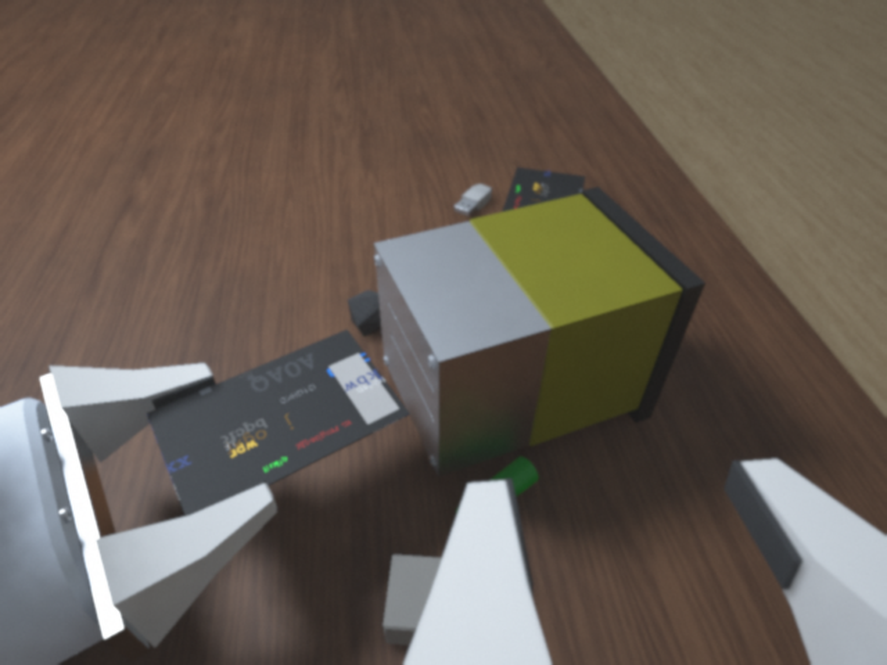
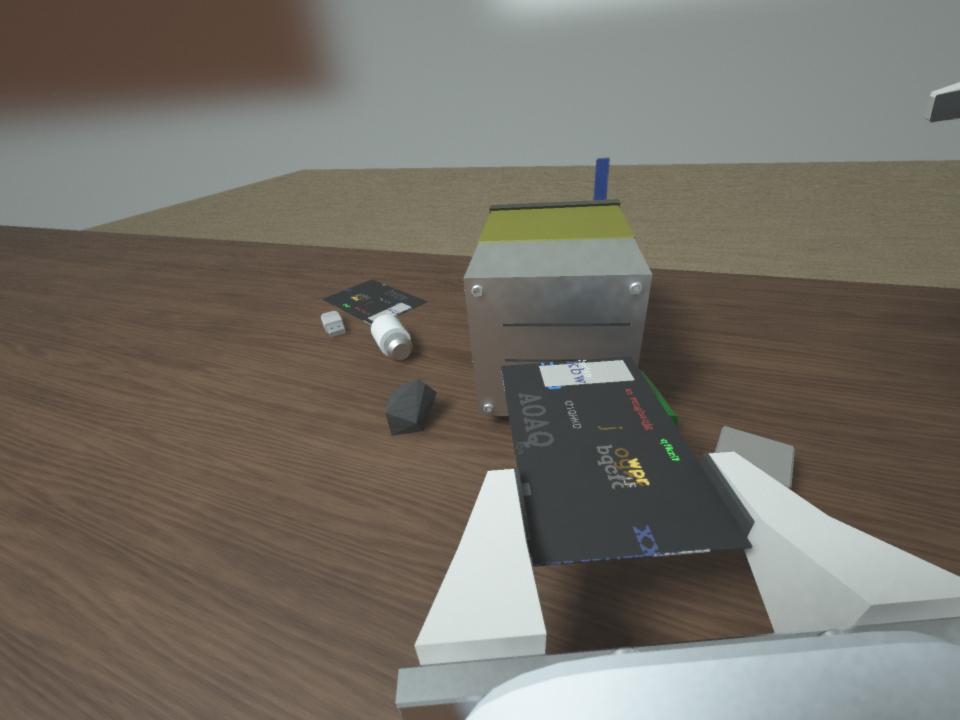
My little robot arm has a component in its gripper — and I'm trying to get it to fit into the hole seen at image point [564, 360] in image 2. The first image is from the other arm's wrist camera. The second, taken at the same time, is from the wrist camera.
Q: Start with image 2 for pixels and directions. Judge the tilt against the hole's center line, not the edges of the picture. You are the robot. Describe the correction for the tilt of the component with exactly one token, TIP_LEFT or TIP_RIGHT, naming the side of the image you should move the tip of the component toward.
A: TIP_RIGHT

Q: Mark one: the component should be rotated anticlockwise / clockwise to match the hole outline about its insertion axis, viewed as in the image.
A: anticlockwise

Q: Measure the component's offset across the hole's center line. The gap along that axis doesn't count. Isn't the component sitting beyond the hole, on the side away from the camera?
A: No

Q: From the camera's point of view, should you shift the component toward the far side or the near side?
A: The far side

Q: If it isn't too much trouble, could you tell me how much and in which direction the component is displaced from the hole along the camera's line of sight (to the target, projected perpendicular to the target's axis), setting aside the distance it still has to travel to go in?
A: 9.3 mm toward the camera
